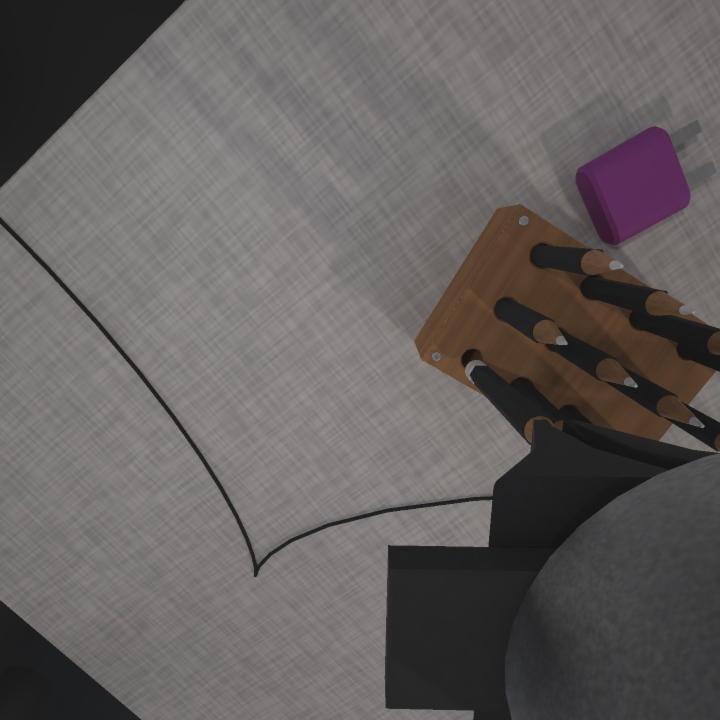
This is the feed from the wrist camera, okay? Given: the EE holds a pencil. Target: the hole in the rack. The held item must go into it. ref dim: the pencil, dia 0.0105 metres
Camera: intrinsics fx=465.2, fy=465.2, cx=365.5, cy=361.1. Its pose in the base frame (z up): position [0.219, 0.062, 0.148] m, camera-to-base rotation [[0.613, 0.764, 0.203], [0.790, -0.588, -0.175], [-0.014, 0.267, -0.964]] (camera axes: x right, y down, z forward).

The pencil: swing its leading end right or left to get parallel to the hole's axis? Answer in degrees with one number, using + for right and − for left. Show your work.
Leading end at [475, 370]
50 mm back along its center line: [503, 396]
If it were straight, that would be at [503, 407]
The difference has a component of 0.0 px left
At about 2.61 px/mm, that's 0.0 / 2.61 = 0.0 mm
Its rear end leans asin(0.0 / 50) = 0° that way
Answer: 0
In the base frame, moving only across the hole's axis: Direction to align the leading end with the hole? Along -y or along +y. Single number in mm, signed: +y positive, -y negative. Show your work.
Move right ≈ -0.1 mm, along [0.61, 0.79, 0.00]
Move toward the bottom of the picture ≈ -3.1 mm, along [0.79, -0.61, 0.00]
y: -0.1 × 0.79 + -3.1 × -0.61 = 1.8 mm
Answer: 1.8
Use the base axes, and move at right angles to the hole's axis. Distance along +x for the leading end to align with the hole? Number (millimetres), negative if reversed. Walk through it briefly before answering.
Move right ≈ -0.1 mm, along [0.61, 0.79, 0.00]
Move toward the bottom of the picture ≈ -3.1 mm, along [0.79, -0.61, 0.00]
x: -0.1 × 0.61 + -3.1 × 0.79 = -2.5 mm
Answer: -2.5
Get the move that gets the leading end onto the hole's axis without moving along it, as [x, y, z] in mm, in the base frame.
[-2.5, 1.8, 0.0]
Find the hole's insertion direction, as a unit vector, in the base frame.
[0.00, 0.00, -1.00]
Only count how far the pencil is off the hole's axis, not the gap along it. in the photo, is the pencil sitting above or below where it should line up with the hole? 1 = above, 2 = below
2
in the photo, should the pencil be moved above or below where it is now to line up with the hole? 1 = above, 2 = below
1
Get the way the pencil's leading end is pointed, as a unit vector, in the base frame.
[0.06, -0.05, -1.00]
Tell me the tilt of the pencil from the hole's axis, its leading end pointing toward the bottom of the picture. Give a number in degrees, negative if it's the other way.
5
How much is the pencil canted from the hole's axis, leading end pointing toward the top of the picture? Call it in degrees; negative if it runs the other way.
-5
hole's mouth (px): [472, 360]
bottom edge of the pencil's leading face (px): [475, 378]
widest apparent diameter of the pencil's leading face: 18 px
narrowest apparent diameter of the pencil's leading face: 17 px
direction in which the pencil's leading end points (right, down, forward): [0.01, -0.19, 0.98]
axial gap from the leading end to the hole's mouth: 7.6 mm
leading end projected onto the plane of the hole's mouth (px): [472, 365]
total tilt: 5°
